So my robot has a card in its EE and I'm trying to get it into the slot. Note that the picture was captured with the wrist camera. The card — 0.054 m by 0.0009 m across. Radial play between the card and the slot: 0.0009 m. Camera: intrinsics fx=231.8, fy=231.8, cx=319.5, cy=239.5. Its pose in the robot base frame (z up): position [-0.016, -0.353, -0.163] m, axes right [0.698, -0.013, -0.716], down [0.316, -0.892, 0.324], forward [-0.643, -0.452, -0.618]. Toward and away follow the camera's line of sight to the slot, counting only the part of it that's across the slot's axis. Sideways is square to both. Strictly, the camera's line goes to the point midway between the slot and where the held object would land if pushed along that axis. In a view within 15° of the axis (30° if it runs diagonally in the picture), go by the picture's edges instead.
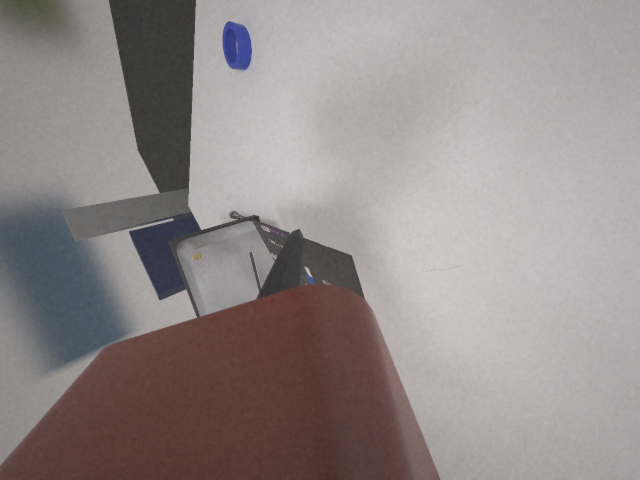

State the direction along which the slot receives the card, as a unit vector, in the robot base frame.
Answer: [-0.99, -0.17, 0.00]
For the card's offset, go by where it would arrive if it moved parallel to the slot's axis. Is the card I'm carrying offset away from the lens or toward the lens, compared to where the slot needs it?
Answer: It's offset toward the lens.
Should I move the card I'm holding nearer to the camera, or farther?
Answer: I should move it farther.
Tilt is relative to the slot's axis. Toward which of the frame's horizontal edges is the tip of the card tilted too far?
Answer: Toward the top edge
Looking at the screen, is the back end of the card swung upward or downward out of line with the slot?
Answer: downward
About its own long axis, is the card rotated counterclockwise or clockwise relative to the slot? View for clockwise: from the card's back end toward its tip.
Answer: Counterclockwise
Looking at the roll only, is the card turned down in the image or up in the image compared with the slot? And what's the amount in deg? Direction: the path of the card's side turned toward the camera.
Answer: Down, 17°
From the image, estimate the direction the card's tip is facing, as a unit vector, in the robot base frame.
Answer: [-0.99, -0.10, -0.03]
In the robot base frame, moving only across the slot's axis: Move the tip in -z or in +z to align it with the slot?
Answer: -z
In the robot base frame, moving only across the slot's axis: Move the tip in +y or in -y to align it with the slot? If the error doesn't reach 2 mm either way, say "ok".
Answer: -y
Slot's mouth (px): (257, 280)
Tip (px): (269, 250)
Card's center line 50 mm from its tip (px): (314, 273)
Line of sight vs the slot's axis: 35°
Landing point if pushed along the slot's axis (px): (243, 240)
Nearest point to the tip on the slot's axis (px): (283, 294)
